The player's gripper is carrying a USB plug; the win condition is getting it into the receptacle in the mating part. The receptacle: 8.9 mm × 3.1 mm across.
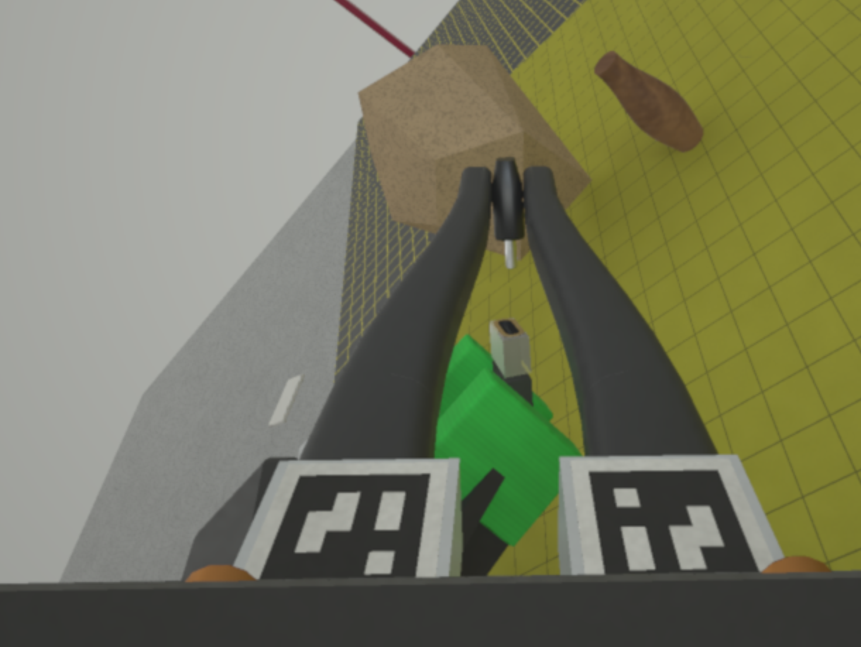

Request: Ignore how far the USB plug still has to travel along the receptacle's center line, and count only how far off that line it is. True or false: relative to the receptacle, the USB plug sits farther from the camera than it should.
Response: True
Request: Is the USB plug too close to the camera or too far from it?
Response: Too far
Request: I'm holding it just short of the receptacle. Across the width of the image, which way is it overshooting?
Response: To the right.
